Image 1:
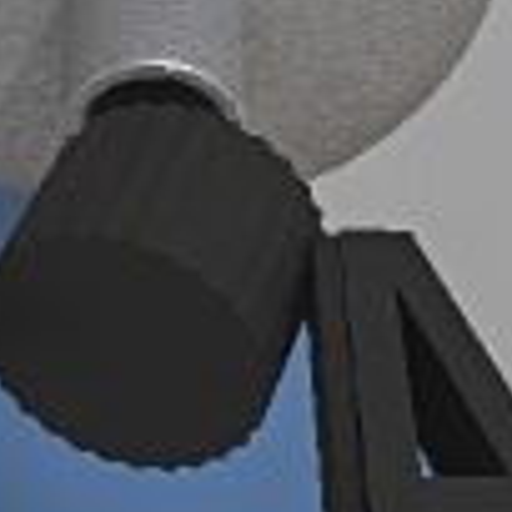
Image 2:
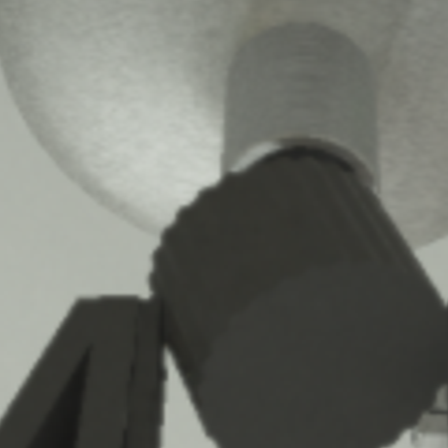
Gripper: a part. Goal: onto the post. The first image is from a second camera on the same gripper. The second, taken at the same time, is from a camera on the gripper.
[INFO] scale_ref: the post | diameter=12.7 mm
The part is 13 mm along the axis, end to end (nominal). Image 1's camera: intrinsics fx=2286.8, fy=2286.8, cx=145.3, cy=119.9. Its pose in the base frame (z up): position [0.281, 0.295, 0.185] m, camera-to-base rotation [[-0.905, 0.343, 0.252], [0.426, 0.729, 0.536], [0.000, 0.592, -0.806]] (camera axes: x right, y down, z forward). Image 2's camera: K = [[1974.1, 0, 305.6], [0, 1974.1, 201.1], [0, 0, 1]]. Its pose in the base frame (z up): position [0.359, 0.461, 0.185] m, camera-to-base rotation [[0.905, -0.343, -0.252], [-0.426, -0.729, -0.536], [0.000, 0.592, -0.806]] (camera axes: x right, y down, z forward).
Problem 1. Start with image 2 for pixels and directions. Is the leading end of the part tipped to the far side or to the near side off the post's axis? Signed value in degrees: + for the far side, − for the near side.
2
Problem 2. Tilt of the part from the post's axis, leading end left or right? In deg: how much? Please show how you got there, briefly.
Leading end at (270, 265)
10 mm back along its center line: (313, 345)
If it were straight, that would be at (267, 352)
The difference has a component of 45.4 px right
At about 14.19 px/mm, that's 45.4 / 14.19 = 3.2 mm
Its back end leans asin(3.2 / 10) = 19° that way, so its leading end points left
Final answer: Left, 19°
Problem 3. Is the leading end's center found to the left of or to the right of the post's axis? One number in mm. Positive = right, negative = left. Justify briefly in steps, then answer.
Leading end at (270, 265), post at (300, 201)
Gap along the axis ≈ 8.5 mm
Pushed straight on, it lands at (271, 197)
Its miss has a component of 28.5 px left
Scale that way ≈ 12.82 px/mm
Offset = 28.5 / 12.82 = 2.2 mm
Final answer: -2.2
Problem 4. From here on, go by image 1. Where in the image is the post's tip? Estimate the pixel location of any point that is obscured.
(152, 139)
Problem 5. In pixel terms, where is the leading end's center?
(187, 221)
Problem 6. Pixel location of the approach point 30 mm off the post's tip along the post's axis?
(154, 453)
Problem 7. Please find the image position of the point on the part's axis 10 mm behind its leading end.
(137, 321)
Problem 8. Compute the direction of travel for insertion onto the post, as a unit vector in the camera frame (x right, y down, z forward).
[0.00, -0.59, 0.81]
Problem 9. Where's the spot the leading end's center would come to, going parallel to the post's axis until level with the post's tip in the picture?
(185, 143)
